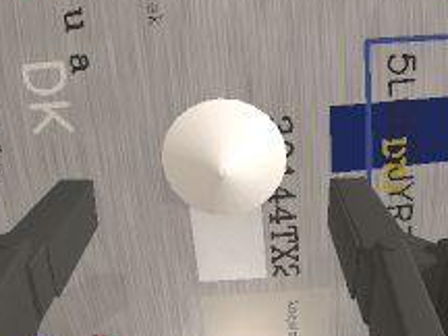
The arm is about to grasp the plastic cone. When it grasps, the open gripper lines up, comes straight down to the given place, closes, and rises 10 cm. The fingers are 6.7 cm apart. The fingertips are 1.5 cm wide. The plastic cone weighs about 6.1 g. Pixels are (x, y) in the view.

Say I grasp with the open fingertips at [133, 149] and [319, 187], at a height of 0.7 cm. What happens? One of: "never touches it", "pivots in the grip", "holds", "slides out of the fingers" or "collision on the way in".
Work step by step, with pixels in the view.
Way in: clear.
The fingers overlap it by 0.5 cm from their tips.
They meet a corner or a slope.
That's too steep for friction to hold.
Answer: slides out of the fingers
